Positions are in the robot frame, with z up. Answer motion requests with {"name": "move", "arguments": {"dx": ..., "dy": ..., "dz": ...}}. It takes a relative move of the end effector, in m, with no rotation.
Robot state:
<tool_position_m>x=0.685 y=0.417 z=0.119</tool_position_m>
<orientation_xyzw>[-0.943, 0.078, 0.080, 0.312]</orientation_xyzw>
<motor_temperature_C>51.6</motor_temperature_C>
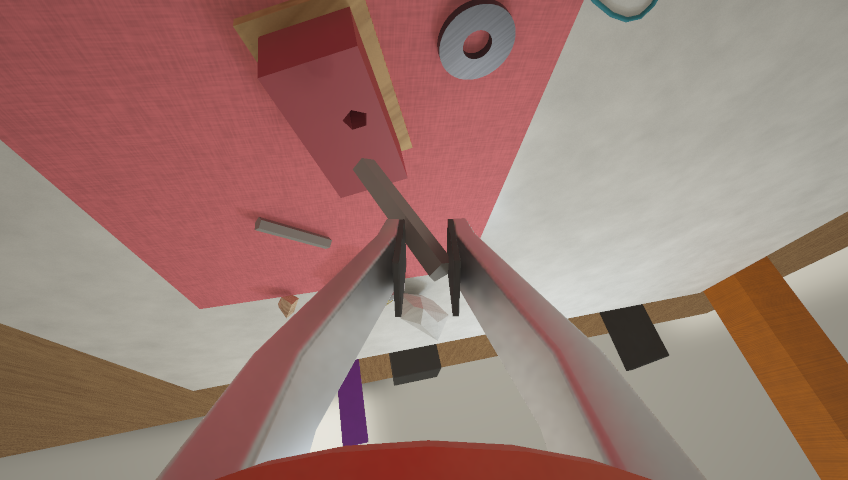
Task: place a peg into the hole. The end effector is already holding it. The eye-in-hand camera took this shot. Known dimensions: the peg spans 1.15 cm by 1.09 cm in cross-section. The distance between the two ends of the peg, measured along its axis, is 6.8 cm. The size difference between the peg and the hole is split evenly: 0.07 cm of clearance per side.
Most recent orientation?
[-0.943, 0.078, 0.080, 0.312]
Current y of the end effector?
0.417 m
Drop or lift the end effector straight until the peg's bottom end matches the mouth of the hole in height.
{"name": "move", "arguments": {"dx": 0.000, "dy": 0.000, "dz": -0.033}}
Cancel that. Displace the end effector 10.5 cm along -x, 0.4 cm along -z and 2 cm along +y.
{"name": "move", "arguments": {"dx": -0.105, "dy": 0.020, "dz": -0.004}}
